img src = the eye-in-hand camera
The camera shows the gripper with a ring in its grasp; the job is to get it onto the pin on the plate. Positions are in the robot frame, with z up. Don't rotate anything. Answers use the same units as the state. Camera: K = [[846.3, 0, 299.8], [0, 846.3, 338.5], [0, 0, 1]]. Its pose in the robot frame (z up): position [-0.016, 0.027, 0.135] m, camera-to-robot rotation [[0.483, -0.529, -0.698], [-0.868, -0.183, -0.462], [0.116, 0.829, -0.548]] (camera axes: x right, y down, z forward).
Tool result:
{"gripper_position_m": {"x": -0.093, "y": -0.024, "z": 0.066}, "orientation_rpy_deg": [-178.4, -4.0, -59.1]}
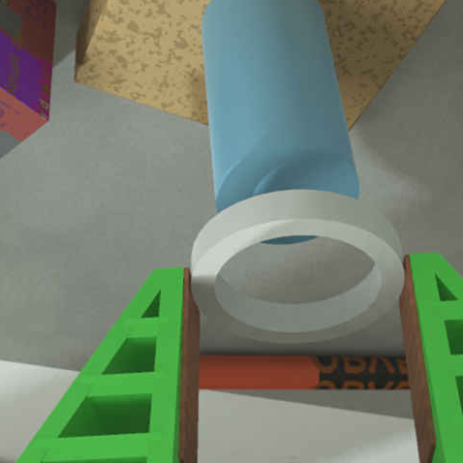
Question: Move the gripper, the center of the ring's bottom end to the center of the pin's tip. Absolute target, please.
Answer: {"x": -0.092, "y": -0.024, "z": 0.056}
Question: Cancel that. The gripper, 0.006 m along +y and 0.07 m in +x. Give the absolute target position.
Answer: {"x": -0.023, "y": -0.018, "z": 0.066}
